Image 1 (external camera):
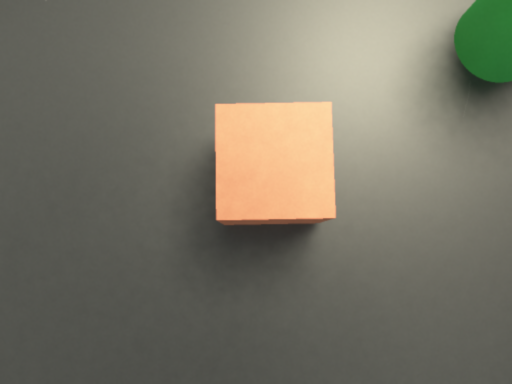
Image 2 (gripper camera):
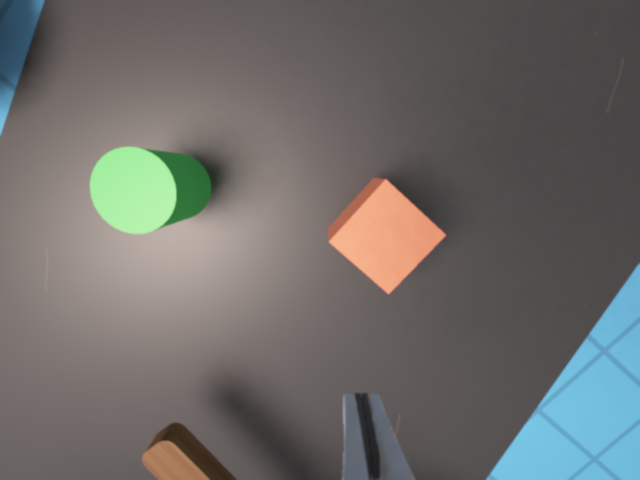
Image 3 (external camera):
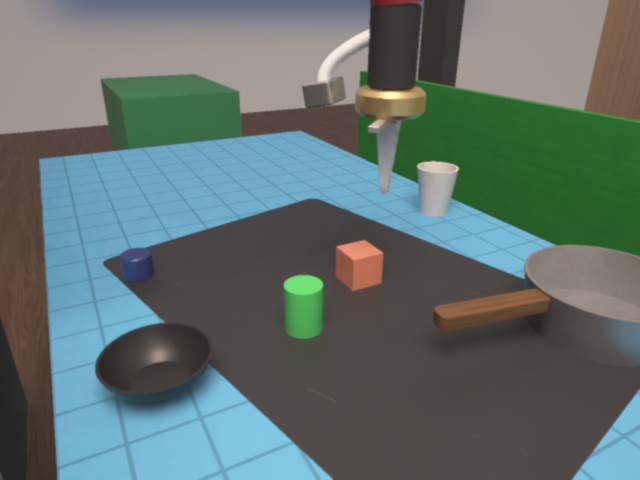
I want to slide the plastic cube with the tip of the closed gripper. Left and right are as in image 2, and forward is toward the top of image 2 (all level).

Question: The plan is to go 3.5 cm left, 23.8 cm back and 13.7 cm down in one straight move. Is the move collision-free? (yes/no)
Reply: no
